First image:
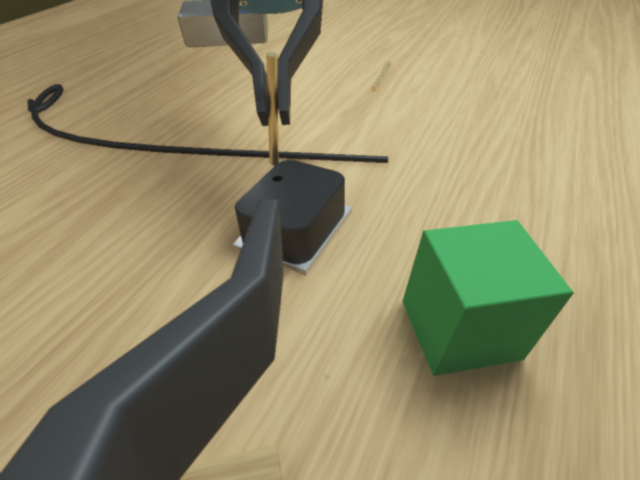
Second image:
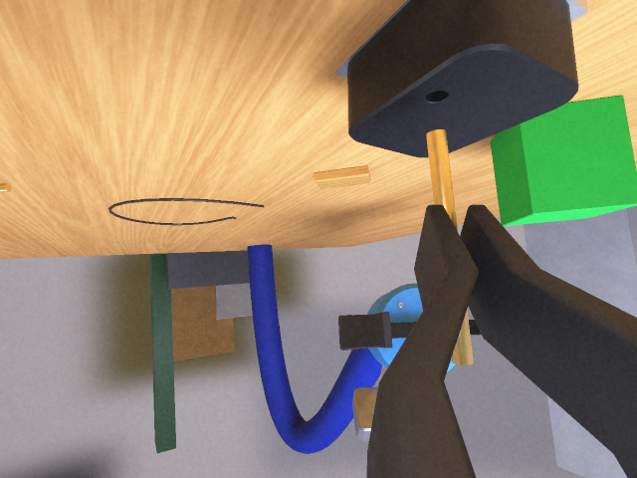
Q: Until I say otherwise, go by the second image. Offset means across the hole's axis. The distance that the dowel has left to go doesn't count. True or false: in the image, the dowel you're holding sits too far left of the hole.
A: True
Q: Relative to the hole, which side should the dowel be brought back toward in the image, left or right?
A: Right
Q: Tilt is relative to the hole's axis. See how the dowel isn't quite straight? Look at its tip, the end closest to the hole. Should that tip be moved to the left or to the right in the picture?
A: Right
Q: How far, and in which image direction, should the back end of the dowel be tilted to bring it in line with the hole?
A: 3° to the left
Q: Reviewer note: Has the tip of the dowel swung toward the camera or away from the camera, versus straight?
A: The tip has swung 6° toward the camera.
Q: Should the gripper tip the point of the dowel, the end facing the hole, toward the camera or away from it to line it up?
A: Away from it
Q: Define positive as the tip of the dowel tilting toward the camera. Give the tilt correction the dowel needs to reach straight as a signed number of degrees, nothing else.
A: -6
